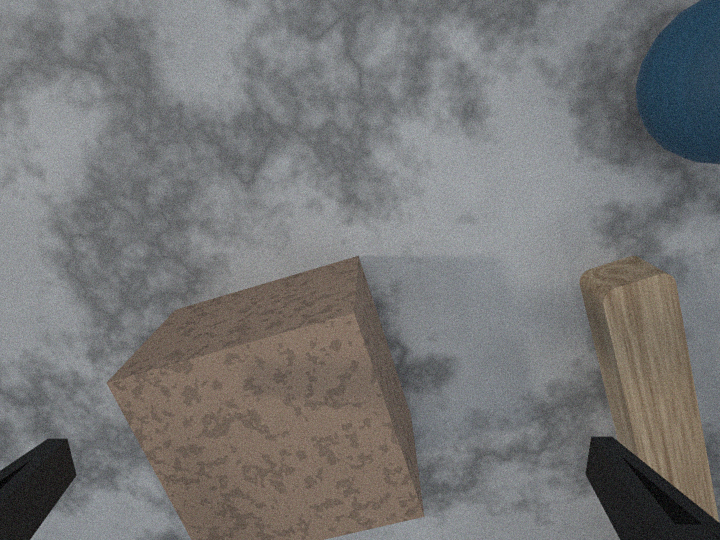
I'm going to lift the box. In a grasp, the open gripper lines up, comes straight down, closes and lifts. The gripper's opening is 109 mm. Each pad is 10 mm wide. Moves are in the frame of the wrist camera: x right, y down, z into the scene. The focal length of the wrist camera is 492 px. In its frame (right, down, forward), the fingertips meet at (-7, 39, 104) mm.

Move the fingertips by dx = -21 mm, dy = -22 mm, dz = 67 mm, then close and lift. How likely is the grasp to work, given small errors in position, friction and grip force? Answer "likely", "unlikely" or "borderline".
likely

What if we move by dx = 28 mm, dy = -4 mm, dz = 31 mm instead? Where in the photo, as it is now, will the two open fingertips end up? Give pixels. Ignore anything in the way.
(238, 401) and (638, 398)

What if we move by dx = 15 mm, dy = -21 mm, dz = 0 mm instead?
(140, 358) and (657, 354)

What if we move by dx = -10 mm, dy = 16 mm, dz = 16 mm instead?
(68, 496) and (514, 495)

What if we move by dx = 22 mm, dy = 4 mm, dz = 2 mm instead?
(176, 470) and (686, 469)
